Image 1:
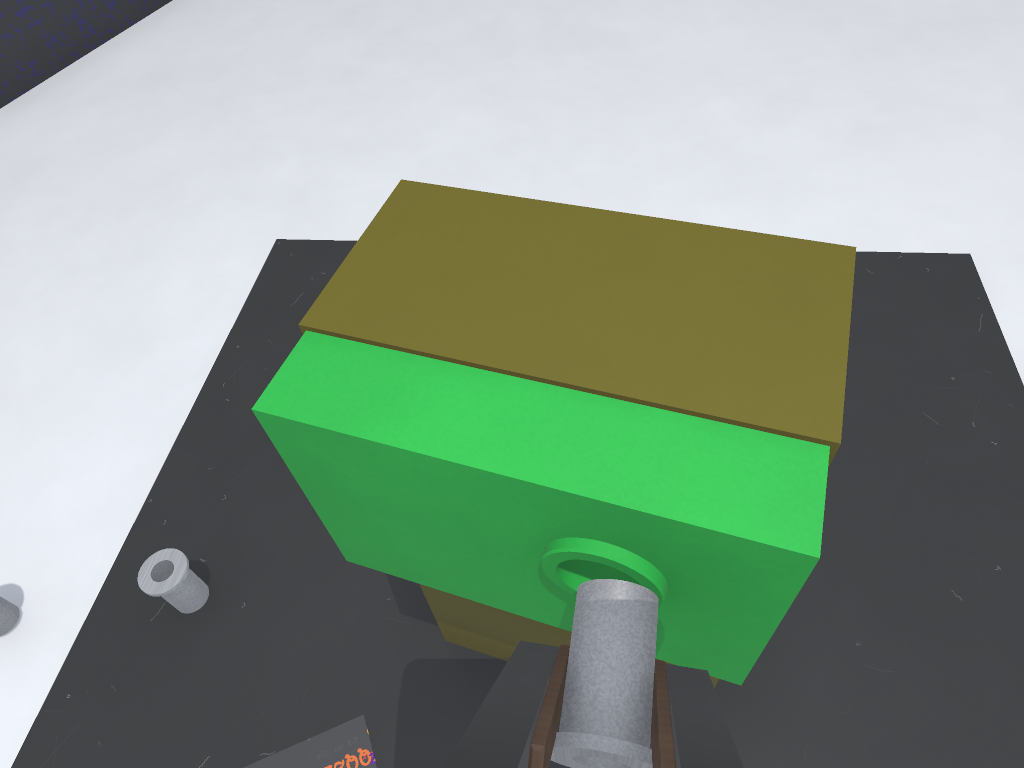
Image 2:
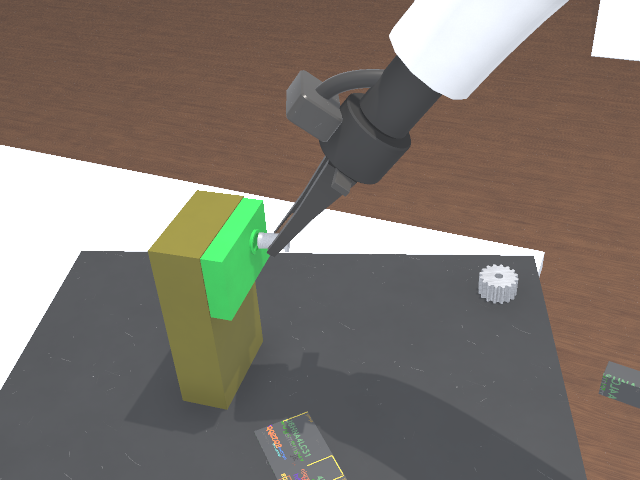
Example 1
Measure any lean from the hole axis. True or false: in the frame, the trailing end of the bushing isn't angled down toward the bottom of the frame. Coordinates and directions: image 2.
True
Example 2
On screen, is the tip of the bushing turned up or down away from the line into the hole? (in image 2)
down
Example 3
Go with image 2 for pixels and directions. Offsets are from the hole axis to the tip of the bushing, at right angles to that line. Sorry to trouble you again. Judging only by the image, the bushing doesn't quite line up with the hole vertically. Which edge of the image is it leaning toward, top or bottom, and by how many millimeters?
Top, 1.9 mm
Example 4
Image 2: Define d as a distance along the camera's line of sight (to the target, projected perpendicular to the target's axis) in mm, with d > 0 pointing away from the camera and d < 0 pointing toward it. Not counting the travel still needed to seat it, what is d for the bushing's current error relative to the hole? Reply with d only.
2.8
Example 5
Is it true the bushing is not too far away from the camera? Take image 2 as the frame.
No
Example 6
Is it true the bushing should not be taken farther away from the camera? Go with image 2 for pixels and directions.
Yes
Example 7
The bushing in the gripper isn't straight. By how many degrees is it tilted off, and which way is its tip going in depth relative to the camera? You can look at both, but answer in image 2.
7°, tip toward the camera
